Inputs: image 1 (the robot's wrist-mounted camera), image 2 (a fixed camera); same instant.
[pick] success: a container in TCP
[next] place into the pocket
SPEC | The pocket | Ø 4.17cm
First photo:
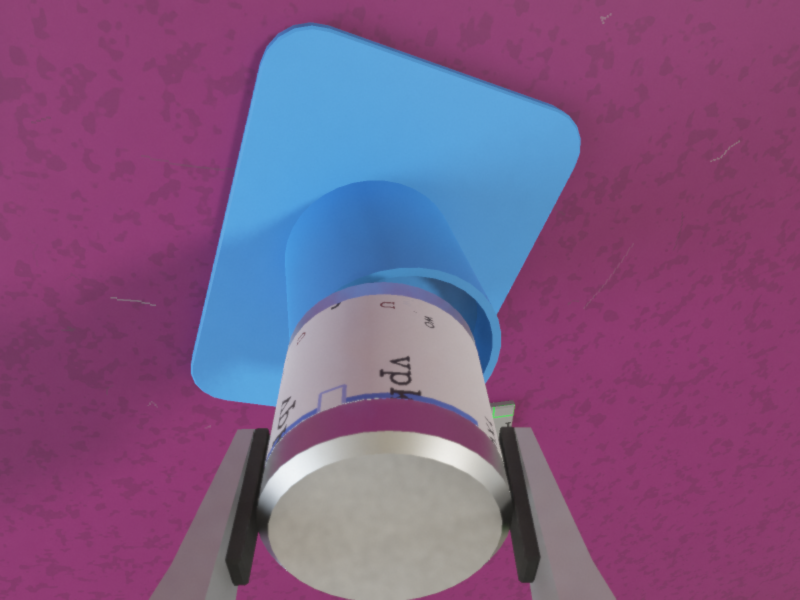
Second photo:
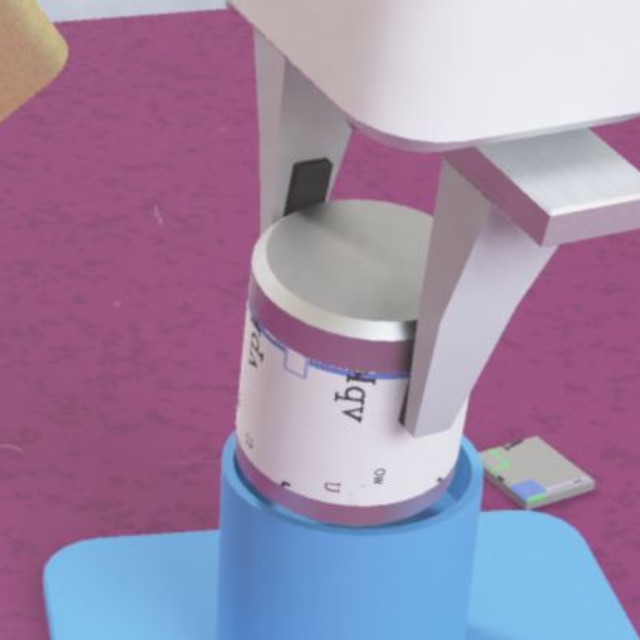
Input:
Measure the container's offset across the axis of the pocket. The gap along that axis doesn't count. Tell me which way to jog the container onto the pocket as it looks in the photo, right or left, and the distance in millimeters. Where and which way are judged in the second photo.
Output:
Right, 1.5 millimeters
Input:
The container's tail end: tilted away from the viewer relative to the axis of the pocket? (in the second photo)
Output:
no
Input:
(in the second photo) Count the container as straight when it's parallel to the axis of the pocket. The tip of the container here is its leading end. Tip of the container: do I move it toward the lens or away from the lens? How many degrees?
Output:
Toward the lens, 8°
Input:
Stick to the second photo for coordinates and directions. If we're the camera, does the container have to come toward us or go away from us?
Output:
away from us
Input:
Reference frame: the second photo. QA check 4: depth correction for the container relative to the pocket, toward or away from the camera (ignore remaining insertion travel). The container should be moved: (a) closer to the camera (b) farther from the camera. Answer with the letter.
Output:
b
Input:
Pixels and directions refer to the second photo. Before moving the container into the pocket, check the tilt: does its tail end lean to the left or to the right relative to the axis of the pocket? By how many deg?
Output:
right, 3°
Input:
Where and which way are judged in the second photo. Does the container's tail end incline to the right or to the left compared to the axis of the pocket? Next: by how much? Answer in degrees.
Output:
right, 3°
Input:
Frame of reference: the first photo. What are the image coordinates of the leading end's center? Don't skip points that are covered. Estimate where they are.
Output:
(382, 356)
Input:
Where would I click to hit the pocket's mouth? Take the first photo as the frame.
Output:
(398, 358)
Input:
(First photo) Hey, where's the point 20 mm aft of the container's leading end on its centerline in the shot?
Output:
(383, 427)
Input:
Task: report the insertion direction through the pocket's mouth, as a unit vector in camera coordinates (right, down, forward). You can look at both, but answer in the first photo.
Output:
[-0.18, -0.56, 0.81]
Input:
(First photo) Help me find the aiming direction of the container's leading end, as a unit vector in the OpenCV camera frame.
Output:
[-0.04, -0.54, 0.84]
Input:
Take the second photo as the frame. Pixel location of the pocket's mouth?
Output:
(352, 462)
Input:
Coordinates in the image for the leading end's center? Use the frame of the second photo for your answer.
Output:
(343, 459)
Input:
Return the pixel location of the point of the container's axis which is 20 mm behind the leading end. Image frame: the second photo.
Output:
(356, 366)
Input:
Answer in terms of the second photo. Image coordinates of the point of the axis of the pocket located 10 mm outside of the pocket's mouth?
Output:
(356, 413)
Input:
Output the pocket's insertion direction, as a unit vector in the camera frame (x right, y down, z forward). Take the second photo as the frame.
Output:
[-0.03, 0.86, 0.51]
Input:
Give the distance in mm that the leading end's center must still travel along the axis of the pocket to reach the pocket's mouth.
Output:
4.3 mm
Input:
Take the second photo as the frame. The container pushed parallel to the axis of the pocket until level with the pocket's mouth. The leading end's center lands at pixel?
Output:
(342, 480)
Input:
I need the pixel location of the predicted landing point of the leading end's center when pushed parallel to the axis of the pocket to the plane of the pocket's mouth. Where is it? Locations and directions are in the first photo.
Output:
(378, 343)
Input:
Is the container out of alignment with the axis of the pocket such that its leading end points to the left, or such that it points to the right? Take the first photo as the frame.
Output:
right
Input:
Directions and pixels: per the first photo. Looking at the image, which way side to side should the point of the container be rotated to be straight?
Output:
Left
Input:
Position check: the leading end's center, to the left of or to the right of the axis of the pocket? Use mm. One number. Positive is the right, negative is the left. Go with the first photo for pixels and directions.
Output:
-3.2
